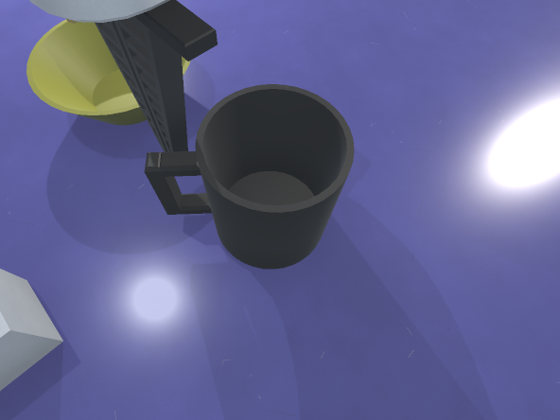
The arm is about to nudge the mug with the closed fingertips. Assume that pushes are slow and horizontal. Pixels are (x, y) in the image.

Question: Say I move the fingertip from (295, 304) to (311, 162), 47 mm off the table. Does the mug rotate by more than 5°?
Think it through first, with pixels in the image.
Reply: In the image, it goes mostly up.
The center of mass is at (261, 191). Projected to the push's height, it's at (261, 181).
The push's line passes right of the center of mass.
Pushing up, right of the center of mass, turns it counterclockwise.
Answer: Yes
